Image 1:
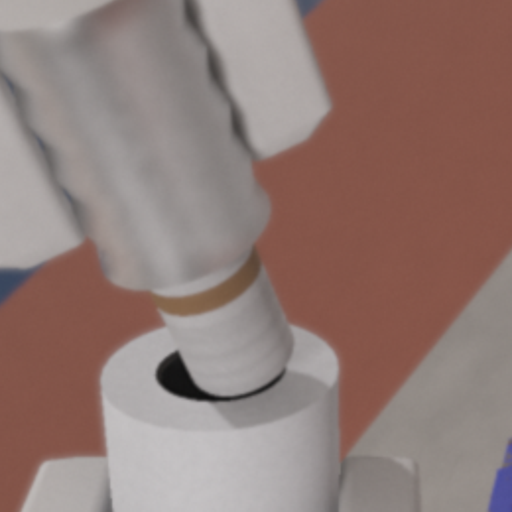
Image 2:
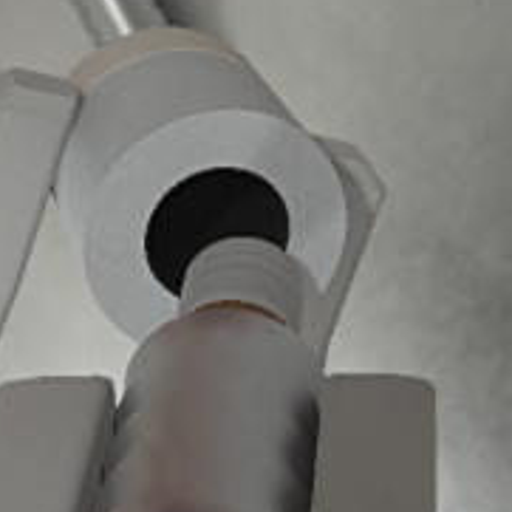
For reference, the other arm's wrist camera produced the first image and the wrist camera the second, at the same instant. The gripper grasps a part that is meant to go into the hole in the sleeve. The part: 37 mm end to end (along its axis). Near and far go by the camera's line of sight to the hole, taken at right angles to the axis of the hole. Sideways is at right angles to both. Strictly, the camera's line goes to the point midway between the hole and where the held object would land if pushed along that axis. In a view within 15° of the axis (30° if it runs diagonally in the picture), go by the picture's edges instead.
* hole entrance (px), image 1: (221, 369)
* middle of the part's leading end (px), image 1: (244, 359)
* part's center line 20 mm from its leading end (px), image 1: (161, 178)
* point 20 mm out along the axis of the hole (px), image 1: (210, 164)
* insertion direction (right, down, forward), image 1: [-0.02, 0.92, 0.38]
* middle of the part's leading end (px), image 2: (244, 286)
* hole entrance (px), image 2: (218, 236)
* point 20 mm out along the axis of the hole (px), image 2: (284, 347)
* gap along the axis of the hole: 2.6 mm
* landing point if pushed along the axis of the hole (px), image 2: (237, 273)
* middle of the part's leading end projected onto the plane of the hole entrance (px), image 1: (245, 384)
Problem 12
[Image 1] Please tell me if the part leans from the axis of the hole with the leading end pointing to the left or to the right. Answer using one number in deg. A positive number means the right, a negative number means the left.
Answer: +17.6
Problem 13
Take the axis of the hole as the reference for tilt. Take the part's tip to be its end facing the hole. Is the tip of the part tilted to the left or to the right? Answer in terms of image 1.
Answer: The tip is tilted to the right.
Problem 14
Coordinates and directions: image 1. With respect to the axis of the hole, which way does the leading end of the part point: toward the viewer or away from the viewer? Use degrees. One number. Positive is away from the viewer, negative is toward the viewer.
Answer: +10.8
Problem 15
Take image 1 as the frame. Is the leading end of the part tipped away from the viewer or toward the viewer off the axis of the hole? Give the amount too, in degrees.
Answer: 10.8 degrees away
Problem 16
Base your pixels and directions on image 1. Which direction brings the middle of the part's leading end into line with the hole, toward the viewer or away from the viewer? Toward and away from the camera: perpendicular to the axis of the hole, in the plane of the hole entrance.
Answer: away
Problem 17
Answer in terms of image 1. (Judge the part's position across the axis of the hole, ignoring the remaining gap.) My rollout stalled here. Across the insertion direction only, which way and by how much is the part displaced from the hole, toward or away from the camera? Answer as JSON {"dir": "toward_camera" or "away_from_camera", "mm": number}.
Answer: {"dir": "toward_camera", "mm": 3.1}
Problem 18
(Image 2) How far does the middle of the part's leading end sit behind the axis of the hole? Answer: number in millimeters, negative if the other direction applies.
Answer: +3.8
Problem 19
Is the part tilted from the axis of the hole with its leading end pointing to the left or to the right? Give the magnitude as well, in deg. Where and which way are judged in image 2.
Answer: 20.4 degrees right
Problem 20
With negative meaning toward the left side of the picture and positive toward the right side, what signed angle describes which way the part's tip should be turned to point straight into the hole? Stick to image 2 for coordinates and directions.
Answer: -20.4°
